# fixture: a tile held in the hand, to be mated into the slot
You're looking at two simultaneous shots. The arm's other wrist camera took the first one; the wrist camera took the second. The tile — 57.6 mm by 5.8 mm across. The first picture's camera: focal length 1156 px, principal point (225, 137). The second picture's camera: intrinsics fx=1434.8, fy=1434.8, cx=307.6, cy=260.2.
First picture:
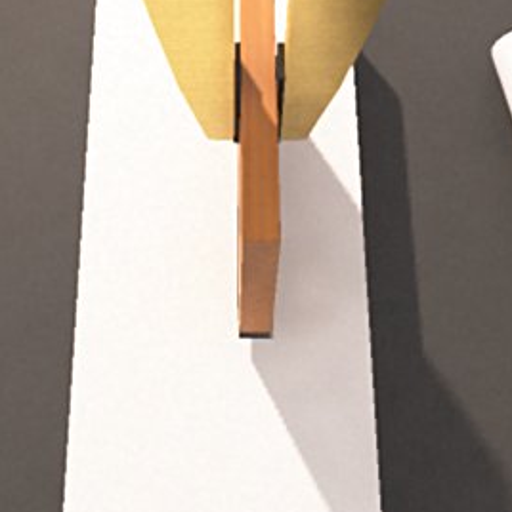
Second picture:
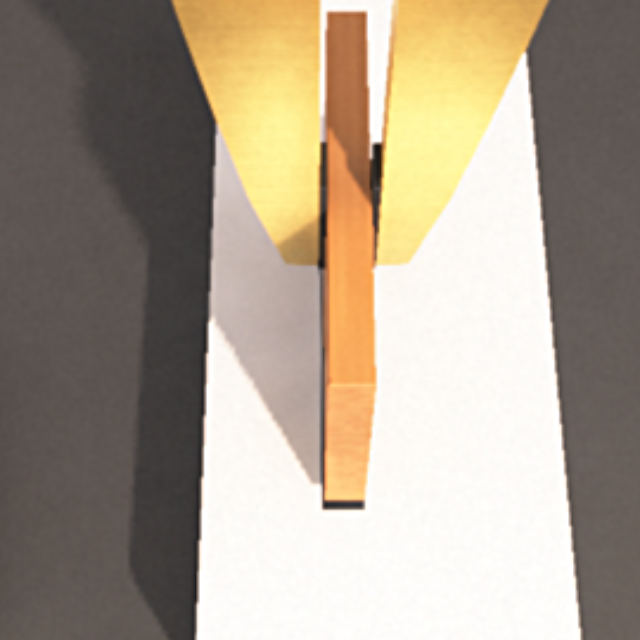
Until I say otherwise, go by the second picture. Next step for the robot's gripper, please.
It's lined up and straight, so push it straight in.
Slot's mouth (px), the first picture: (254, 195)
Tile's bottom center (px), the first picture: (253, 189)
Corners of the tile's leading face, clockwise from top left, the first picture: (237, 63), (266, 63), (271, 332), (239, 332)
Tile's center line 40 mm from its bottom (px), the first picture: (258, 79)
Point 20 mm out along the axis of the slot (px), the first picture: (256, 146)
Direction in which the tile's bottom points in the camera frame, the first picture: [0.00, 0.49, 0.87]
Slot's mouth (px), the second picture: (341, 332)
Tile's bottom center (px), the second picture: (342, 323)
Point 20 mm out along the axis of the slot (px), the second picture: (343, 270)
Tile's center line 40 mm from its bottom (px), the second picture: (349, 185)
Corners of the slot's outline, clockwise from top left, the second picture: (320, 176), (358, 176), (365, 509), (321, 509)
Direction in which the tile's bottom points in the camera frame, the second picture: [0.00, 0.49, 0.87]
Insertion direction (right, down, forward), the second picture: [0.00, 0.49, 0.87]
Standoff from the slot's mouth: 3 mm
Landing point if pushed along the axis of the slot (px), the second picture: (342, 331)
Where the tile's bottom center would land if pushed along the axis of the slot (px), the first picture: (253, 196)
